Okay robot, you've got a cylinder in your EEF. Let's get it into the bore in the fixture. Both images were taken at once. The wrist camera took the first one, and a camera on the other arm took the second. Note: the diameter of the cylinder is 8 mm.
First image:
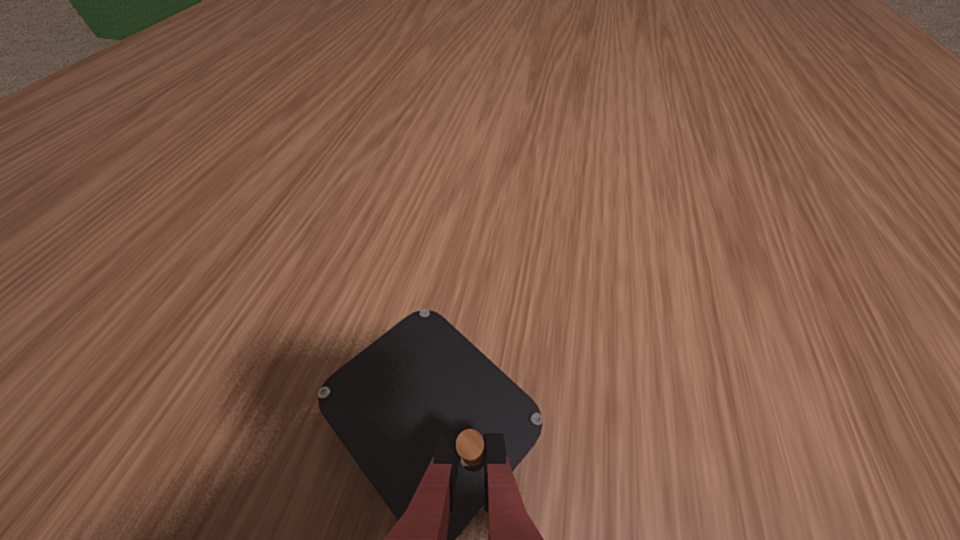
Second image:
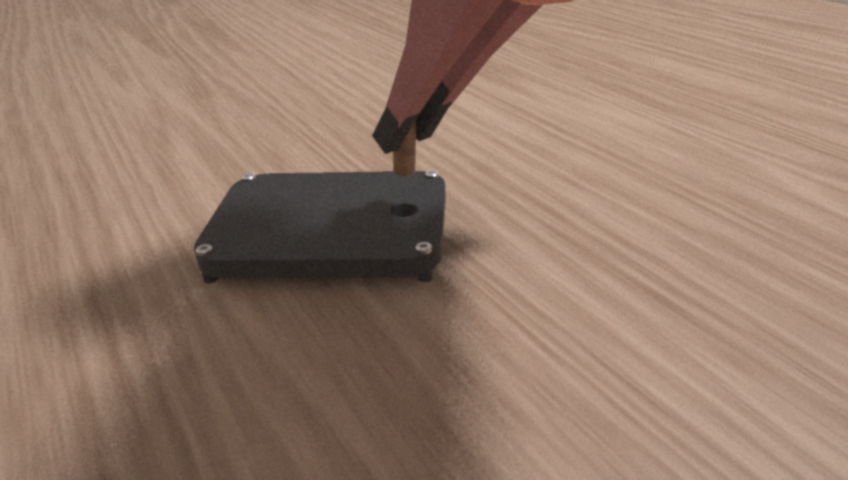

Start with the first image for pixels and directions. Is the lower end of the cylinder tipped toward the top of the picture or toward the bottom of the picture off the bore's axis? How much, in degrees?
6° up
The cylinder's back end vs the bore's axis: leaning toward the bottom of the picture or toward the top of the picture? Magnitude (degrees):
6° down
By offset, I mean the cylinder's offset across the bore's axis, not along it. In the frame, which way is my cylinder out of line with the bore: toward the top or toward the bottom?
bottom
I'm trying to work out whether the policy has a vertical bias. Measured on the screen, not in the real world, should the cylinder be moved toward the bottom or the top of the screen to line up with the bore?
Top
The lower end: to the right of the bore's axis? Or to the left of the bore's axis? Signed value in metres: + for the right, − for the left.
0.0000
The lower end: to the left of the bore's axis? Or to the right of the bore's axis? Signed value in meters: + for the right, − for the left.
0.0000
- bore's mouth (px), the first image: (473, 456)
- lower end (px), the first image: (472, 453)
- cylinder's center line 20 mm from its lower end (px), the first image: (470, 447)
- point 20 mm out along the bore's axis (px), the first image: (472, 446)
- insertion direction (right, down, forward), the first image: [0.00, 0.59, 0.81]
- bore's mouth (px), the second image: (404, 210)
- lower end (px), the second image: (404, 170)
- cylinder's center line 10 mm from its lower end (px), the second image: (404, 144)
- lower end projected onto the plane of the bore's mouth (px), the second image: (406, 211)
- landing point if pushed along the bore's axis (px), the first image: (473, 461)
